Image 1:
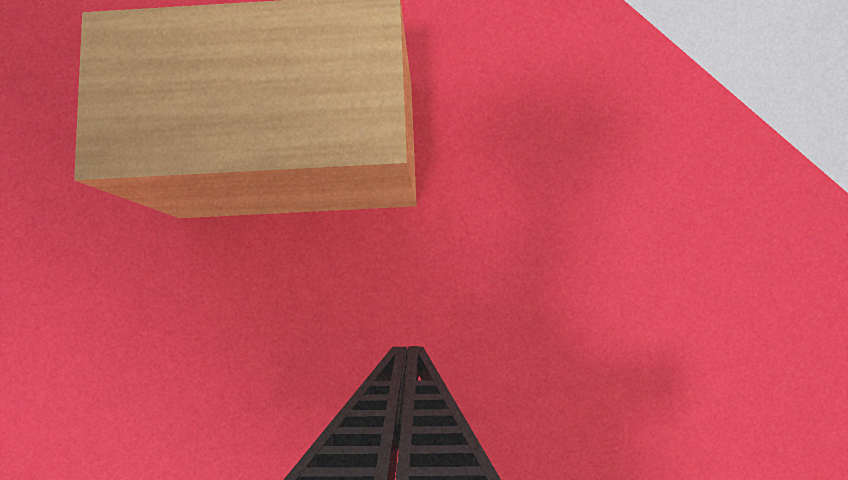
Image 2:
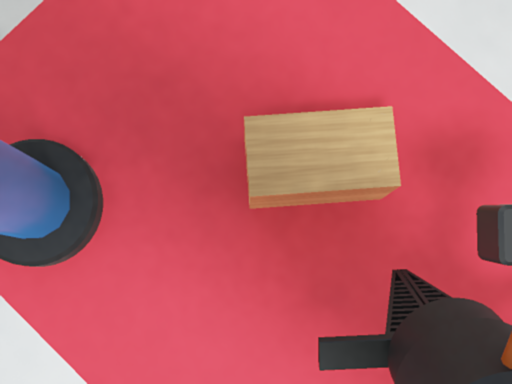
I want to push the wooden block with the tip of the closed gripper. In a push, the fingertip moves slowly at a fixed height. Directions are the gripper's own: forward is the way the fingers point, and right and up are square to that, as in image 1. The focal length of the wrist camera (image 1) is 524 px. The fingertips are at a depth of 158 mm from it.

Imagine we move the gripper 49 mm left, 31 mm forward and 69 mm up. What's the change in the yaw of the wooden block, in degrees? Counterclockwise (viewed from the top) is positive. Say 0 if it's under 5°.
0

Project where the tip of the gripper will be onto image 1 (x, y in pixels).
(255, 120)

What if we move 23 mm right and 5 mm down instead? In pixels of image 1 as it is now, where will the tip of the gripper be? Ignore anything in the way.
(482, 370)
